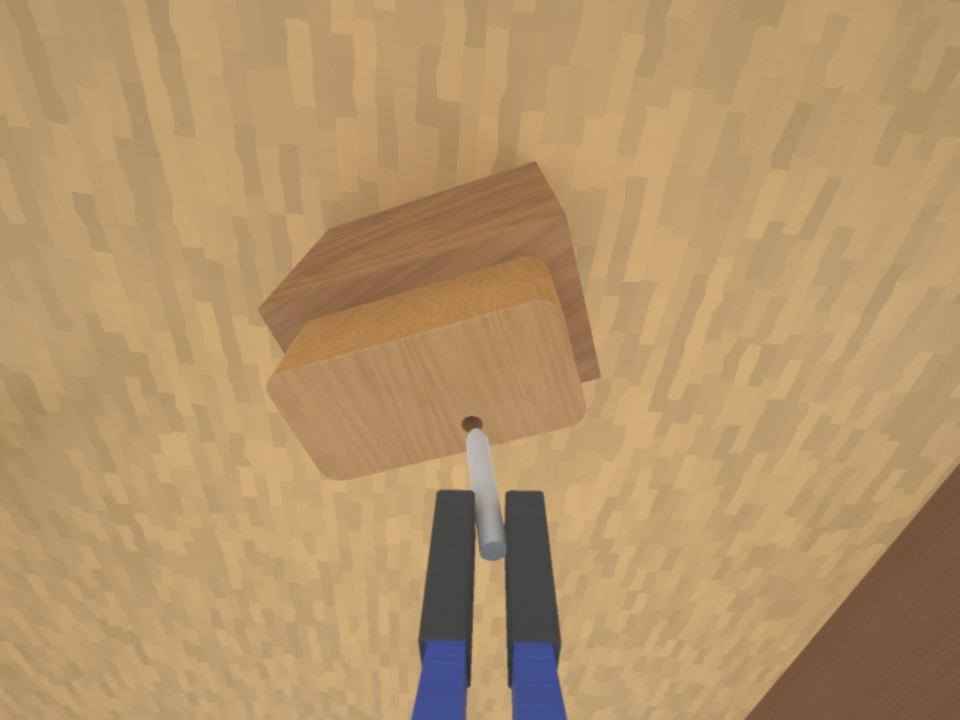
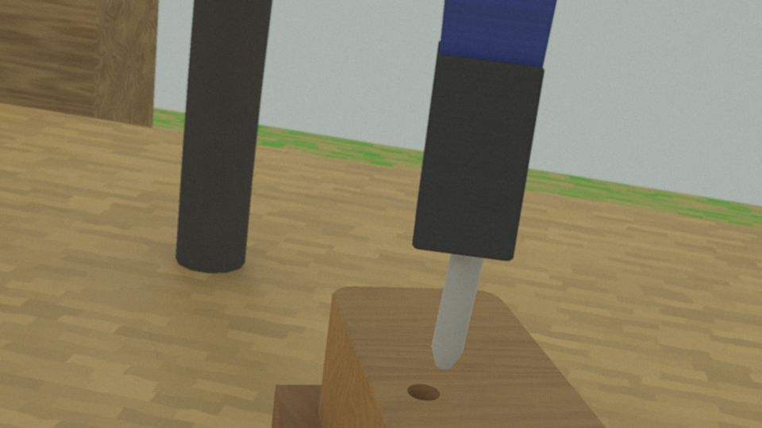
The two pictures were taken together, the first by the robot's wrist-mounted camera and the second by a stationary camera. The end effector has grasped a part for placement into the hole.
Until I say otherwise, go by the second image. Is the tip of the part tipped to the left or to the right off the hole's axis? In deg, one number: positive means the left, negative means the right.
3
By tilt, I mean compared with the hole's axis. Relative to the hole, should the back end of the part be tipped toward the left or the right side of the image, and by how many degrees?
Toward the left side, 3 degrees
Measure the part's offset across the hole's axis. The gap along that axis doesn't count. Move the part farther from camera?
Yes
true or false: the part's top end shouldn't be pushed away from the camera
false
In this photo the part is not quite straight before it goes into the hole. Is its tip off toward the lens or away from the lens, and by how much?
Away from the lens, 6°
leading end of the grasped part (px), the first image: (475, 433)
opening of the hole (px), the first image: (472, 424)
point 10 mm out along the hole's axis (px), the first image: (471, 445)
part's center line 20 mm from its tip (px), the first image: (482, 477)
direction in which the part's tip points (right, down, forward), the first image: [-0.10, -0.49, 0.86]
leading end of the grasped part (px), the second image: (443, 364)
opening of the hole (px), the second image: (423, 392)
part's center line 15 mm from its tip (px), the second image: (456, 304)
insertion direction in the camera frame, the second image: [-0.12, 0.94, 0.31]
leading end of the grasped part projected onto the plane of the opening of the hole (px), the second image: (438, 397)
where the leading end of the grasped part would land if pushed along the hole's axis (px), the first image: (475, 417)
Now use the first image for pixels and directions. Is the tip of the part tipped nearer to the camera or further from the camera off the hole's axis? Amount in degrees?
2° further
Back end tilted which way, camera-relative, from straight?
Toward the camera.
